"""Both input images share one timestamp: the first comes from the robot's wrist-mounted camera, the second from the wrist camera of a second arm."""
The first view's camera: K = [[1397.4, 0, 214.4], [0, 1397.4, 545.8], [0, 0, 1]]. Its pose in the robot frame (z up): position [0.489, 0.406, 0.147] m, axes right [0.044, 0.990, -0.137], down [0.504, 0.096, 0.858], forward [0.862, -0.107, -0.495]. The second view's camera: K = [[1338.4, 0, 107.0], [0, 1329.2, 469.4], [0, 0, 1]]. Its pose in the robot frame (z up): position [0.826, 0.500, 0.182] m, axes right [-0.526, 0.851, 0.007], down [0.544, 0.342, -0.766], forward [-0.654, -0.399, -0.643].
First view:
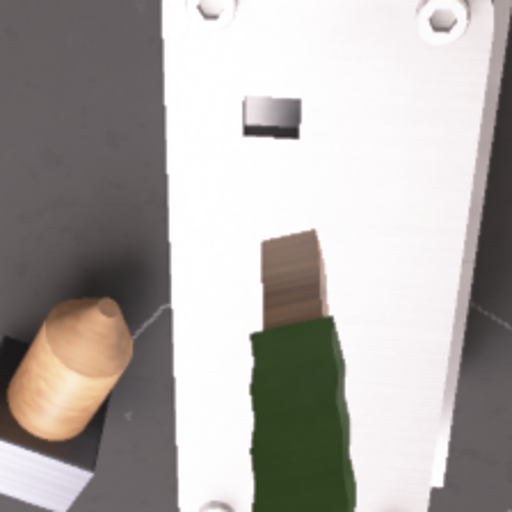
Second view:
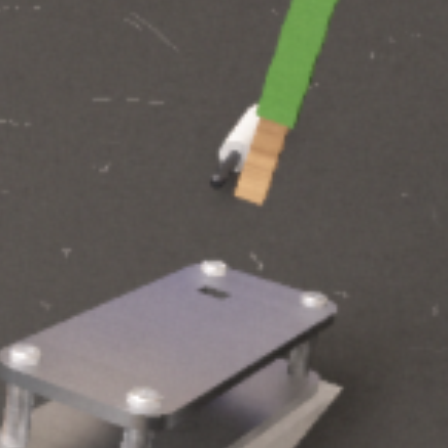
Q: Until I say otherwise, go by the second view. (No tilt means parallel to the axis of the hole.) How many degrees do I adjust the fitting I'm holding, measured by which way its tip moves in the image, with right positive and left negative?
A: 7°
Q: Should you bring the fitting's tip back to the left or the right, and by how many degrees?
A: The right, 7°
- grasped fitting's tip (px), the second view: (249, 197)
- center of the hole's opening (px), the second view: (214, 292)
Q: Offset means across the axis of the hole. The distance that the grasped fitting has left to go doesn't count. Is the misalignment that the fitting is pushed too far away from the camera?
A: No
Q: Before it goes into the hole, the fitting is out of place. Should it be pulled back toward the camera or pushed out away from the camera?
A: Pushed out
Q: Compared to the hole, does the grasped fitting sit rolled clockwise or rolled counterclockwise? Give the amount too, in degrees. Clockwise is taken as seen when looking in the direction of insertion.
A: 15 degrees counterclockwise
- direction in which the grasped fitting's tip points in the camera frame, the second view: [-0.25, 0.83, 0.50]
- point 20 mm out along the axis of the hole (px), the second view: (231, 203)
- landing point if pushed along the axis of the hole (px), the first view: (313, 141)
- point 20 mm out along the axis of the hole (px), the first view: (250, 209)
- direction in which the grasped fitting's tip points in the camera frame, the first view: [0.01, -0.70, 0.71]
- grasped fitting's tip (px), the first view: (293, 251)
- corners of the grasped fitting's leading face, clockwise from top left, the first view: (260, 239), (316, 226), (325, 262), (270, 274)
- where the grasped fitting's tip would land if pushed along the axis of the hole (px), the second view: (229, 302)
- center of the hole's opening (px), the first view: (271, 117)
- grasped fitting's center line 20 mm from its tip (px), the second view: (280, 104)
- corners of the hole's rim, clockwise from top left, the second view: (195, 291), (205, 285), (233, 294), (222, 300)
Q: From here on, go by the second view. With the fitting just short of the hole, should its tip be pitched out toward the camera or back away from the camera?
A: Out toward the camera
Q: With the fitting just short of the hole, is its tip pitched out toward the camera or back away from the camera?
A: Back away from the camera
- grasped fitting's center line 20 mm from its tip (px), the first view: (298, 368)
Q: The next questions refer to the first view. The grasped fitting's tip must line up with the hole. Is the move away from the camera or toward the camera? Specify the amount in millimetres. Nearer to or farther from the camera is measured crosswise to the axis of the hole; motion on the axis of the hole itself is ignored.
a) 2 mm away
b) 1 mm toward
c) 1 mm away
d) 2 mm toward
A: d
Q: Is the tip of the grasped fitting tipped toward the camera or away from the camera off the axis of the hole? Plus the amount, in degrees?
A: 1 degree away
